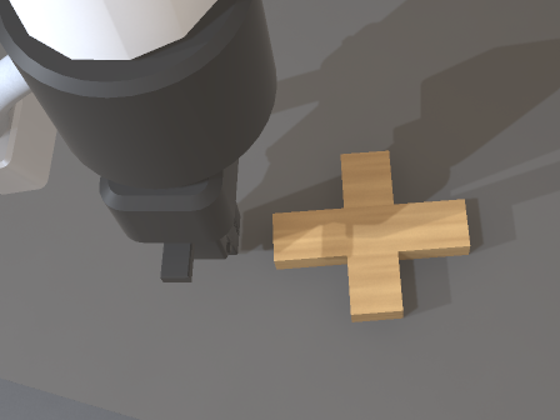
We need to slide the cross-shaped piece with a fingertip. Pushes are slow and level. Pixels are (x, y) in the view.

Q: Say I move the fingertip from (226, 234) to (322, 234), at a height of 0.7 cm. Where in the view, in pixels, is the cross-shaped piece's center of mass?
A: (370, 234)

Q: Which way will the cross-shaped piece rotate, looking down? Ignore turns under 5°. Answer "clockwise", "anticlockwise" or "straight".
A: straight
